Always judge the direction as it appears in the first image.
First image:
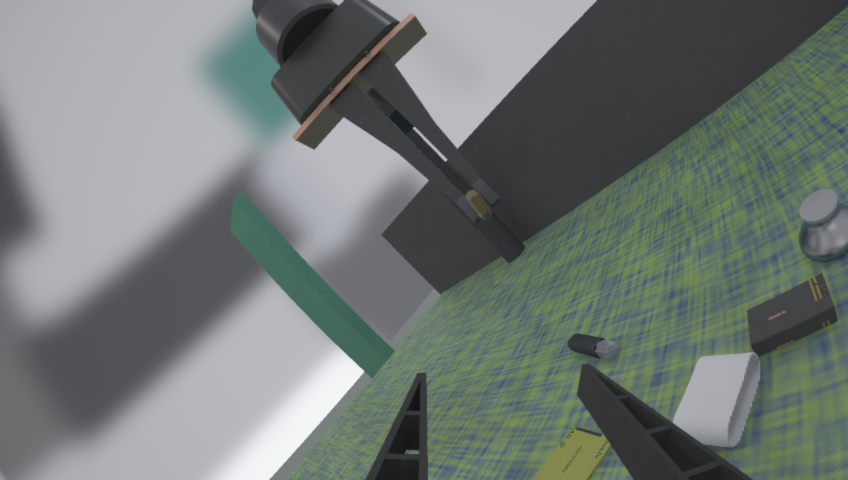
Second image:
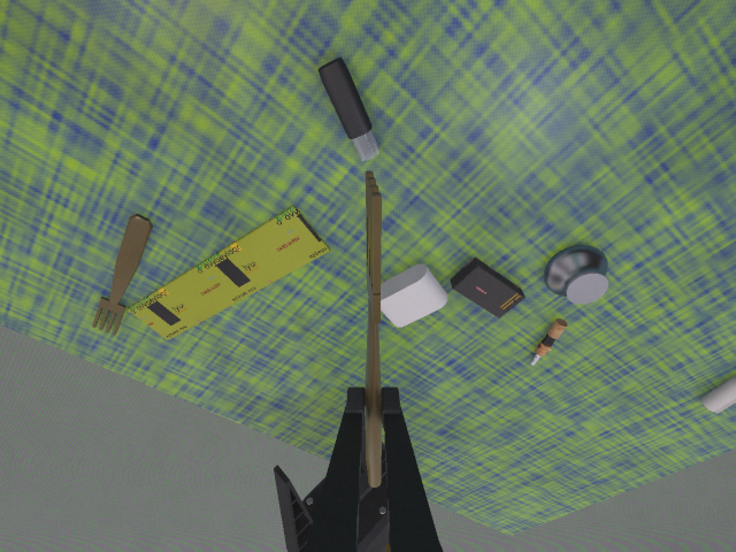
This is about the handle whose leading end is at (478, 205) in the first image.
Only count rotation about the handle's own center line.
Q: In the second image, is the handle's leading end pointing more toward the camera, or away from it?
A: away

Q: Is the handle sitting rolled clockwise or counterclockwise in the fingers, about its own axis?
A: clockwise

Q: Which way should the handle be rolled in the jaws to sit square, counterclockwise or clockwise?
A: counterclockwise
